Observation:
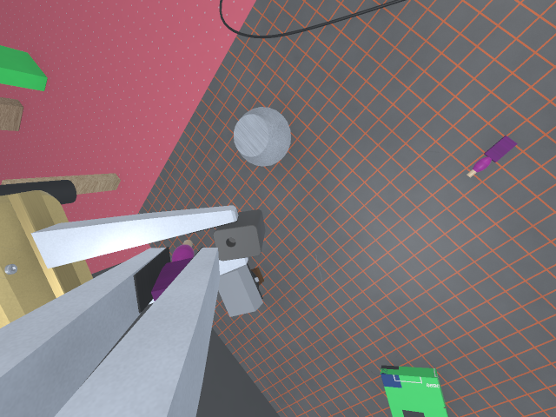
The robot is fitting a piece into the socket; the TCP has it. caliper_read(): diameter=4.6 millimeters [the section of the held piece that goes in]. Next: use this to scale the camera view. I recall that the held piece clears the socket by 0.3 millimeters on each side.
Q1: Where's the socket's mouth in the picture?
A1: (230, 242)
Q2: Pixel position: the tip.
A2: (188, 243)
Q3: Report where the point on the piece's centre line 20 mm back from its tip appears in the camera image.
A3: (181, 261)
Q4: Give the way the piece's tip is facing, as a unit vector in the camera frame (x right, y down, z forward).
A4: [-0.18, -0.27, 0.94]
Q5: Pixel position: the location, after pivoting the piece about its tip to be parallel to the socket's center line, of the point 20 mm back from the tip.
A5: (172, 259)
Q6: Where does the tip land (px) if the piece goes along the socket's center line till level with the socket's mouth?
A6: (191, 240)
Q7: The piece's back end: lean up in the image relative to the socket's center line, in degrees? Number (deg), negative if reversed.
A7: -3
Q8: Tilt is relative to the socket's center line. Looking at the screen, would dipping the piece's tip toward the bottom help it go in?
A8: Yes
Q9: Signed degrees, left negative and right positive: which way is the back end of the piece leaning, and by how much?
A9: +11°
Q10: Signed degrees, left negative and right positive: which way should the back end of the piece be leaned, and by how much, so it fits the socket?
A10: -11°
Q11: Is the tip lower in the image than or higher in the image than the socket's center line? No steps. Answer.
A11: Higher
